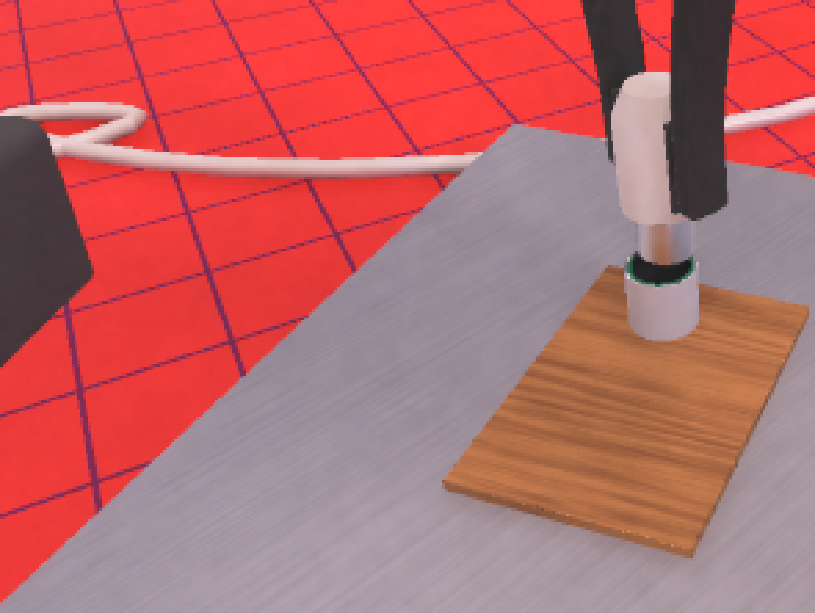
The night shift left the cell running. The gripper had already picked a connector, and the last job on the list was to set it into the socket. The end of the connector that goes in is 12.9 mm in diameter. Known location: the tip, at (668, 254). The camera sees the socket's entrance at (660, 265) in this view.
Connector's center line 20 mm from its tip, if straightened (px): (663, 178)
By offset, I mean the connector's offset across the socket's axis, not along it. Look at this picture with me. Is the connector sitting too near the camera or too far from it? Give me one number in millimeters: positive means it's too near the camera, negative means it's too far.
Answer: -2.3 mm
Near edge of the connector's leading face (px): (668, 266)
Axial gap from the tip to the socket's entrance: 0.12 cm
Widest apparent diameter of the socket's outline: 60 px
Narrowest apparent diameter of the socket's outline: 35 px
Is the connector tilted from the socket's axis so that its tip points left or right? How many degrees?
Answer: Right, 1 degree
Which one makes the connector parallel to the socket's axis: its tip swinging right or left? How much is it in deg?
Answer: Left, 1 degree
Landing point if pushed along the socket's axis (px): (668, 259)
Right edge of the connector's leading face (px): (688, 253)
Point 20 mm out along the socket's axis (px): (655, 189)
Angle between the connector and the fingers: 0 degrees
